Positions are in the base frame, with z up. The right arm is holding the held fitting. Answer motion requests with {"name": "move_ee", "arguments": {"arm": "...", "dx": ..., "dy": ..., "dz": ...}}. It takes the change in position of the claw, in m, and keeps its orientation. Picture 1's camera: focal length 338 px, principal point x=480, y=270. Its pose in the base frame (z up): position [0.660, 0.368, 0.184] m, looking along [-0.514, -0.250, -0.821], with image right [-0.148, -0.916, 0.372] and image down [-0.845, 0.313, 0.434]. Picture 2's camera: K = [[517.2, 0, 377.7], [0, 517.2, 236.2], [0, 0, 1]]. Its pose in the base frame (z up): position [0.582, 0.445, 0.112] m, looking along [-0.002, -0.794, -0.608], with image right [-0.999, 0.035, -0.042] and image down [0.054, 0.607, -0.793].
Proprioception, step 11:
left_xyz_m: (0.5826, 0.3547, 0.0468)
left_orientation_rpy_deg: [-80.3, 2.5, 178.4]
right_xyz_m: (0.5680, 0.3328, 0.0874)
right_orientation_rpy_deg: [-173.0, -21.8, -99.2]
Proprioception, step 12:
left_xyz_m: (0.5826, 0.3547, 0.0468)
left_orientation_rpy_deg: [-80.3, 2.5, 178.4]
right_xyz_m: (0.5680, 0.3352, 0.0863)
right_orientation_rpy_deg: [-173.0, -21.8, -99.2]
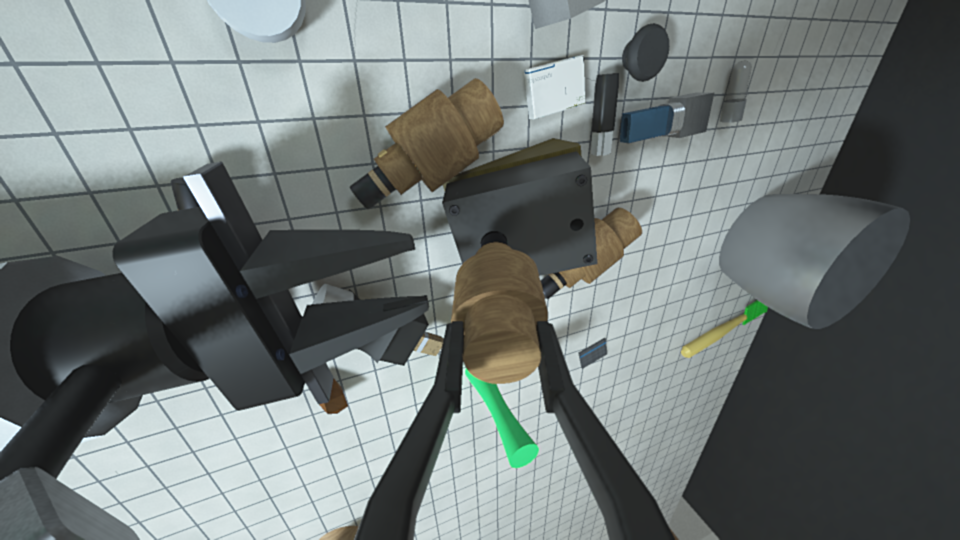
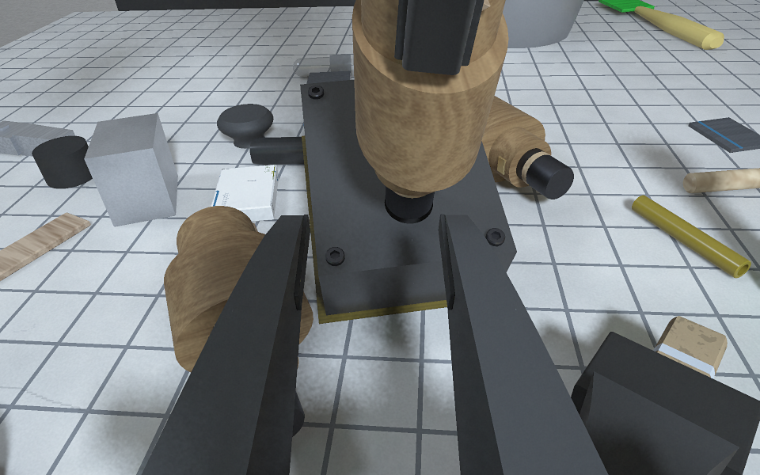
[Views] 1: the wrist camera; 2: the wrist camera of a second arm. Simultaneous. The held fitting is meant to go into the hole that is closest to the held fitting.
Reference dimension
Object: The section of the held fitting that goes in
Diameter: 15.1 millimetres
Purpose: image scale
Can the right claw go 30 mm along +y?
{"name": "move_ee", "arguments": {"arm": "right", "dx": 0.0000, "dy": 0.0300, "dz": 0.0000}}
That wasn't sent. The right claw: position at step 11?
(0.5680, 0.3328, 0.0874)
